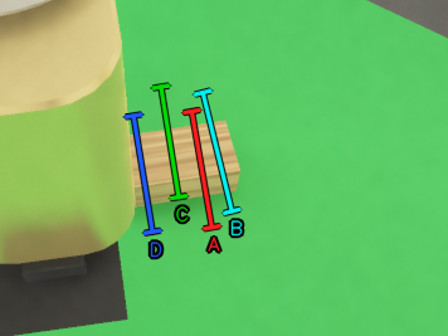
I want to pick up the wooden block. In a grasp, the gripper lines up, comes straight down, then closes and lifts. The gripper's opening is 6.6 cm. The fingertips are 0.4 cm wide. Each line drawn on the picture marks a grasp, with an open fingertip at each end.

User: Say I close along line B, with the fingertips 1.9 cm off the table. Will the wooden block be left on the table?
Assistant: Yes
